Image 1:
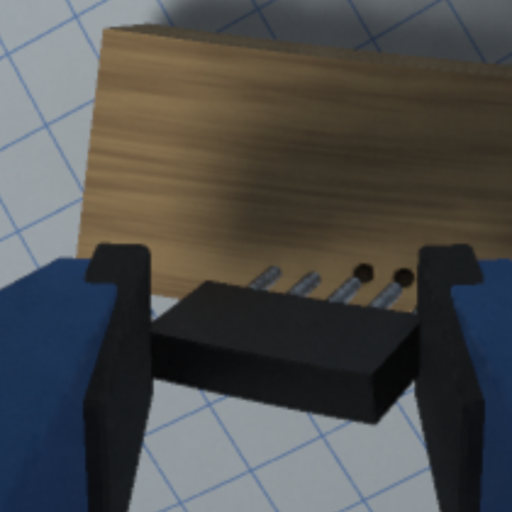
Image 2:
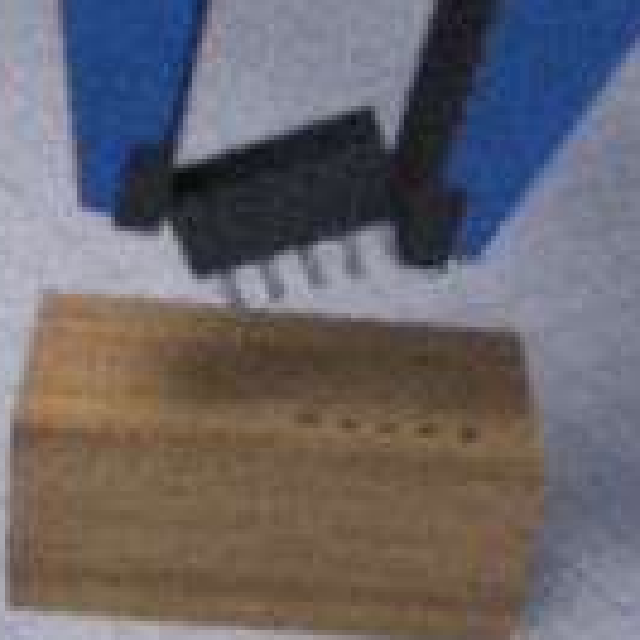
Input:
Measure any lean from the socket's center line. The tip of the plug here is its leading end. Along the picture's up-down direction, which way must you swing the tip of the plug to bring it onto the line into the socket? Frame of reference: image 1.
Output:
Downward
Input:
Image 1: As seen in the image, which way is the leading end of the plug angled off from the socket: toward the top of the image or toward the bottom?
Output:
top
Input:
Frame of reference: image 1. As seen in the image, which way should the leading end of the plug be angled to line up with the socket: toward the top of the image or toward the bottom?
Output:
bottom
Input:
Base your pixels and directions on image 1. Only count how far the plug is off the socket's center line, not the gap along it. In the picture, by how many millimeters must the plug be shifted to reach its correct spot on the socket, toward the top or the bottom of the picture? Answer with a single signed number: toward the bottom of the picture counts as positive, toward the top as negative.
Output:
+3.7 mm
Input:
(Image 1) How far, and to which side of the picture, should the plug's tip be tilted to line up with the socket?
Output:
23° to the left
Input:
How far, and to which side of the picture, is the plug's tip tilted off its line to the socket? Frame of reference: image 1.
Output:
23° to the right
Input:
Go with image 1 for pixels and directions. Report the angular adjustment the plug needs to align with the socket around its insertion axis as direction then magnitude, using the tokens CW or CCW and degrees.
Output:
CW 7
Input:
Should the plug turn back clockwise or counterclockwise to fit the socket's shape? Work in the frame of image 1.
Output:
clockwise
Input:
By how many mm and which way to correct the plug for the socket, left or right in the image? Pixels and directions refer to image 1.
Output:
10.5 mm right
